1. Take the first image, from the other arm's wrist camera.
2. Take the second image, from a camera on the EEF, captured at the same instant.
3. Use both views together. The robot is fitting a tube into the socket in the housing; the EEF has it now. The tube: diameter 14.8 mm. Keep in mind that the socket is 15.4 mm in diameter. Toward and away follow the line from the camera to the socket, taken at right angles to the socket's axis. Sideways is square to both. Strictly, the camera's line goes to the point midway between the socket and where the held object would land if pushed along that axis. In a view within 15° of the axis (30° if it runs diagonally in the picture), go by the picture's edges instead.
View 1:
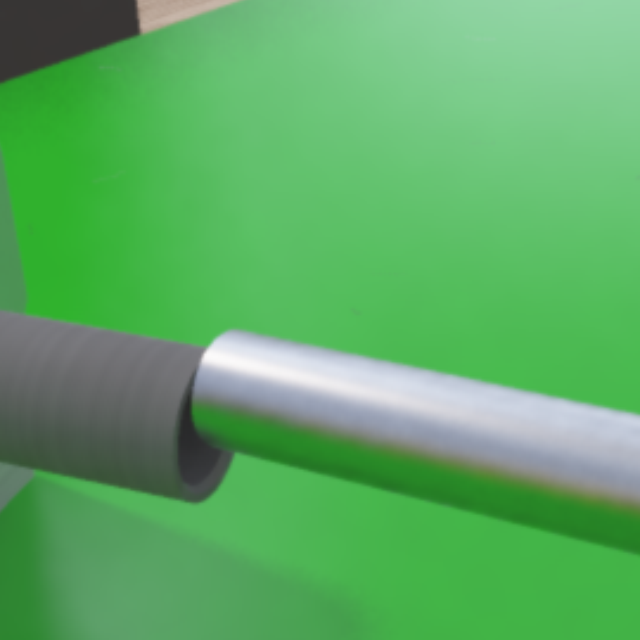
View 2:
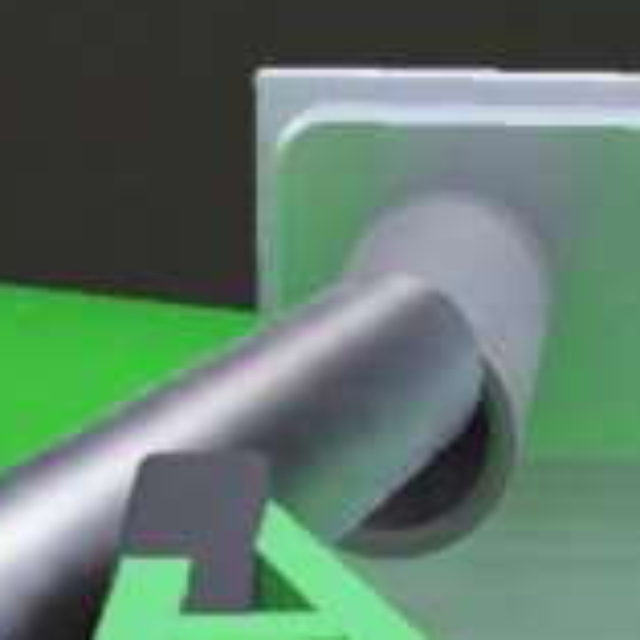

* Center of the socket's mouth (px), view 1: [209, 426]
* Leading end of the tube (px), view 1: [227, 388]
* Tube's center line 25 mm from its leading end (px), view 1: [405, 429]
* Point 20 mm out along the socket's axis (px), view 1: [357, 455]
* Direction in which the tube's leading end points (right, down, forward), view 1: [-0.87, -0.18, 0.45]
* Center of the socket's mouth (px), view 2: [388, 437]
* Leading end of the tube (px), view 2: [386, 368]
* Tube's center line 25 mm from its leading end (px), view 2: [294, 433]
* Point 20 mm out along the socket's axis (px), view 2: [358, 510]
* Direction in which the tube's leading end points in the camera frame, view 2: [0.13, -0.13, 0.98]
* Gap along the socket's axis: 0.0030 m
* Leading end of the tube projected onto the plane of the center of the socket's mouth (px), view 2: [390, 359]
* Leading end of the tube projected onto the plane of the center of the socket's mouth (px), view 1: [205, 384]
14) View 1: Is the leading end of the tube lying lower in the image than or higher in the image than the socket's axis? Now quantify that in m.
0.0051 m higher
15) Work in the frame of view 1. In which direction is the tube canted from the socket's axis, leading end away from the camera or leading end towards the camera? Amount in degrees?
8° away
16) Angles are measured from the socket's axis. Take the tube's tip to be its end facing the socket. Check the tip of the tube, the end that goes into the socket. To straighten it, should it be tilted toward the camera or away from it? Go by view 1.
Toward the camera
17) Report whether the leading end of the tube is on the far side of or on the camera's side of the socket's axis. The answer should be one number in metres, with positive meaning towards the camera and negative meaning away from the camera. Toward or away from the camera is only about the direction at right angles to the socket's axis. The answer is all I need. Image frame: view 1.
+0.0036
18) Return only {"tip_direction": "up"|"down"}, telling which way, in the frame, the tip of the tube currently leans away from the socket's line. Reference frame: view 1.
{"tip_direction": "up"}
